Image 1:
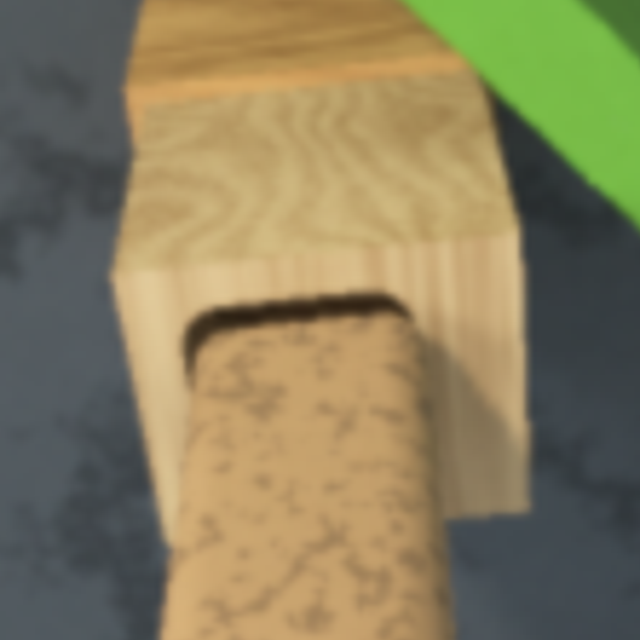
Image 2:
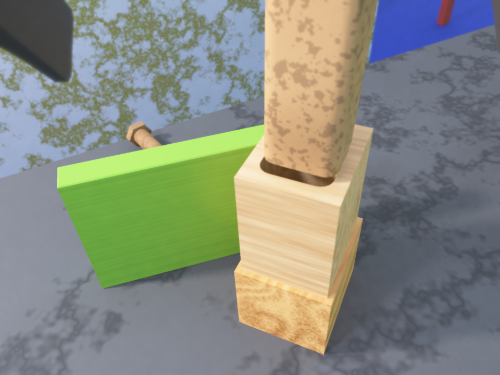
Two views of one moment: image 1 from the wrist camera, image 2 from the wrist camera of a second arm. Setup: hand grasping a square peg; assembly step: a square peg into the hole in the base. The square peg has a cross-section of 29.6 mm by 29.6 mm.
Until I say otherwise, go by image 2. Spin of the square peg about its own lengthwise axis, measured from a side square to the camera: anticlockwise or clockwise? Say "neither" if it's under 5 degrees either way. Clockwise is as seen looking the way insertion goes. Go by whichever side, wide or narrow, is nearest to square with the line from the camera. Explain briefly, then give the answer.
Across its tip, its midline runs from [273, 137] to [345, 155]
Square to the camera, that would run from [271, 143] to [346, 149]
So it's rolled about 14° clockwise
=> Clockwise
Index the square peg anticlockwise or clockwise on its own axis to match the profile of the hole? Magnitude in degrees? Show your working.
Across its tip, its midline runs from [273, 137] to [345, 155]
Matched to the hole, that would run from [273, 137] to [345, 156]
So it's rolled about 1° anticlockwise
=> Clockwise, 1 degree
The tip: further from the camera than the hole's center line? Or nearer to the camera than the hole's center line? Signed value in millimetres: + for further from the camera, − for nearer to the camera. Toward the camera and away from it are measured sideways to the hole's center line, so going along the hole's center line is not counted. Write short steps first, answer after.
Image 2: tip at [308, 146], hole at [304, 156]
Image 1: tip at [320, 422], hole at [306, 401]
Let g be the gap along the axis, d the offset away from image 2's camera, and s the offset to the right in image 2
s ≈ 1.4 mm
In image 2 it looks 4.0 mm out along the axis: 0.78 g + 0.63 d = 4.0
In image 1 it looks 1.8 mm across the axis (right is positive): 0.92 d + 0.38 s = 1.8
Solving: g = 4.0 mm, d = 1.4 mm
=> 1.4
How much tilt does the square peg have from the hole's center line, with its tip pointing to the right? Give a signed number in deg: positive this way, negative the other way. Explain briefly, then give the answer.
Tip at [308, 146]
50 mm back along its center line: [320, 24]
If it were straight, that would be at [316, 21]
The difference has a component of 4.2 px to the right
At about 3.19 px/mm, that's 4.2 / 3.19 = 1.3 mm
Its rear end leans asin(1.3 / 50) = 1° that way, so its tip points to the left
=> -1
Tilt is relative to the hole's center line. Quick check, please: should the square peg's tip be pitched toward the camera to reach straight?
Yes
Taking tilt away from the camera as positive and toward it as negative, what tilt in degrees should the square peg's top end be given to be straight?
+2°
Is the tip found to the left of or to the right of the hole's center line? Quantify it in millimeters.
Right, 1.4 mm
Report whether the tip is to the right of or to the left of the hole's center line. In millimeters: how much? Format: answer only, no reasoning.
Right, 1.4 mm
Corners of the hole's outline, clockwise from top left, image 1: [174, 310], [412, 285], [428, 485], [209, 506]
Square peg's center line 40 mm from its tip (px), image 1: [318, 621]
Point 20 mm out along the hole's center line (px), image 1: [307, 485]
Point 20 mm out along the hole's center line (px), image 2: [307, 114]
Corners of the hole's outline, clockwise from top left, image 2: [283, 127], [351, 143], [330, 190], [254, 170]
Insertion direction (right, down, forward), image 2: [0.04, 0.73, 0.68]
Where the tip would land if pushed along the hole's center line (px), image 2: [308, 154]
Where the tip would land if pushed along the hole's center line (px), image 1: [320, 406]
